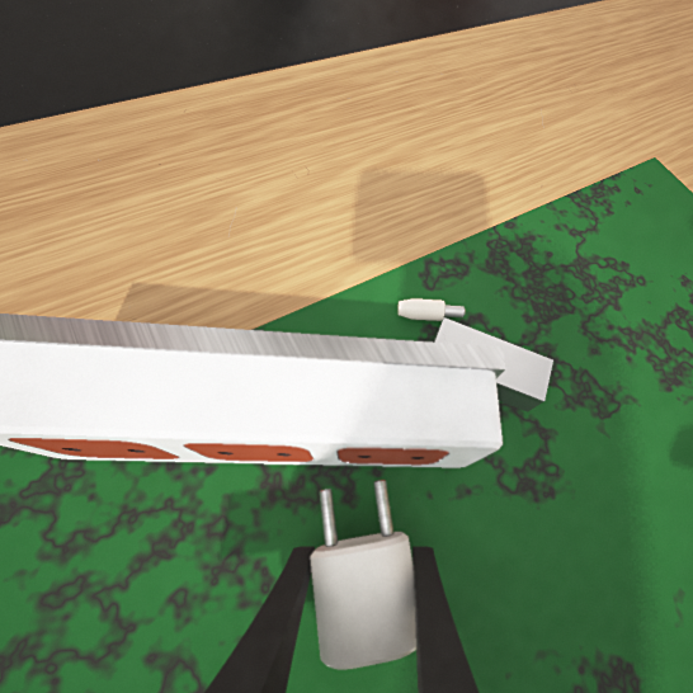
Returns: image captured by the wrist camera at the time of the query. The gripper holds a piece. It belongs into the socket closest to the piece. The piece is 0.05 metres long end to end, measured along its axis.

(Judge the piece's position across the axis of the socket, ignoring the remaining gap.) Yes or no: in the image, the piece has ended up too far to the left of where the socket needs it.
Yes

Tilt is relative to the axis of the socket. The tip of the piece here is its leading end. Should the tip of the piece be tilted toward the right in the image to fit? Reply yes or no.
yes

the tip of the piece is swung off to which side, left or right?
left

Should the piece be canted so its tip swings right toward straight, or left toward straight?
Right

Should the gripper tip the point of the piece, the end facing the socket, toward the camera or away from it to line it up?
Away from it
